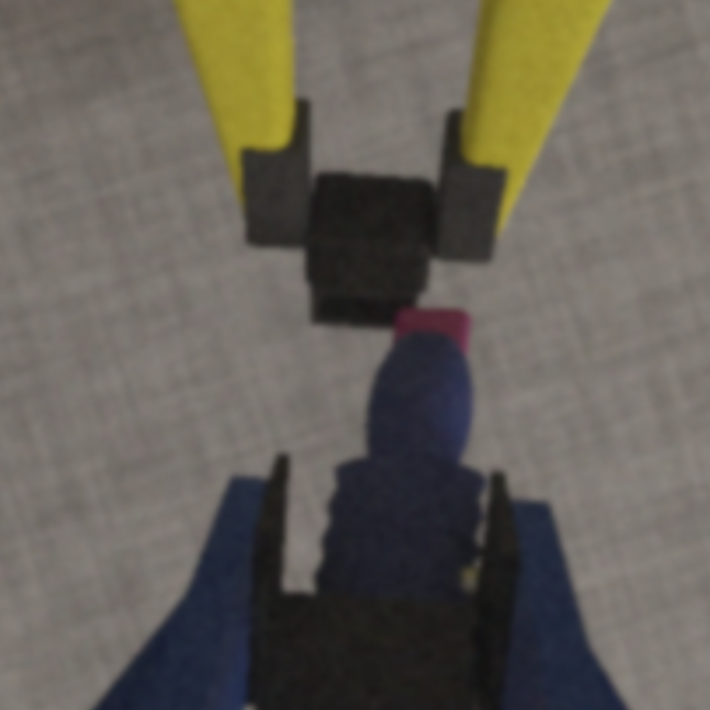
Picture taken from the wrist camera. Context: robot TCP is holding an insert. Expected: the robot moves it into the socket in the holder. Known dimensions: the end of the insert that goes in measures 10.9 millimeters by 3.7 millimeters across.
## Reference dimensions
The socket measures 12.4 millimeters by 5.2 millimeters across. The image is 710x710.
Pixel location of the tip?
(434, 316)

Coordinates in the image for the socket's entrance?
(362, 311)

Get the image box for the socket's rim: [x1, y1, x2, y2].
[320, 297, 405, 325]

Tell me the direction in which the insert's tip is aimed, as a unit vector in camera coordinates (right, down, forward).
[0.16, -0.80, 0.58]

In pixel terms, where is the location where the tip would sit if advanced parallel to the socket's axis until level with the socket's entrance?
(434, 313)

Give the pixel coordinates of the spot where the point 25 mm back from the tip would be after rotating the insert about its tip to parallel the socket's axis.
(426, 459)

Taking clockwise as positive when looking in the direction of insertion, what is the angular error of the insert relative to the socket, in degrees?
-10°

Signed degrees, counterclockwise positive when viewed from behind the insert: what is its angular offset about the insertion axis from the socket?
+10

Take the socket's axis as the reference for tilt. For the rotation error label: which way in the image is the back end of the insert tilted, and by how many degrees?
Left, 4°

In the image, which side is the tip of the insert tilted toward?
Right

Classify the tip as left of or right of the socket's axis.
right

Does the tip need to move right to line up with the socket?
no

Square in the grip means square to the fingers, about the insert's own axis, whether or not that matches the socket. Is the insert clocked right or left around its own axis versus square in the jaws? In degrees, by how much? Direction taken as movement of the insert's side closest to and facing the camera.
10 deg left

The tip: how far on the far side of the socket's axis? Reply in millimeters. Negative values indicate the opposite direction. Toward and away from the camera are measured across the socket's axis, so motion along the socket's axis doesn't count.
-1
